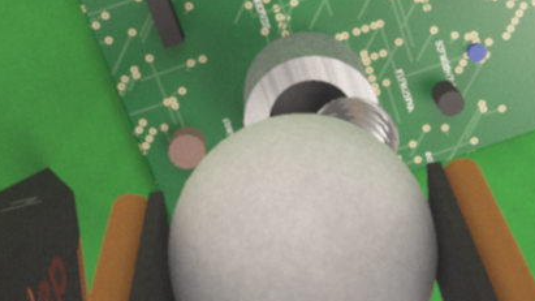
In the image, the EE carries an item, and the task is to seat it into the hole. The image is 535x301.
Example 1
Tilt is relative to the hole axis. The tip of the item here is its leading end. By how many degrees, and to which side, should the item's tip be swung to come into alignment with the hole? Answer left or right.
19 degrees, left

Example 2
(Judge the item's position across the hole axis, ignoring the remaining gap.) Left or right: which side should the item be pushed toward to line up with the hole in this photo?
left

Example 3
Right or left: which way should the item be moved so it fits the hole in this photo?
left

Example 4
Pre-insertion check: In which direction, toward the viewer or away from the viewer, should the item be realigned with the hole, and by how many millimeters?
Away from the viewer, 3.4 mm

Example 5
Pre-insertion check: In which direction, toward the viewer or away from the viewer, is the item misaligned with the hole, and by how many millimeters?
Toward the viewer, 3.4 mm
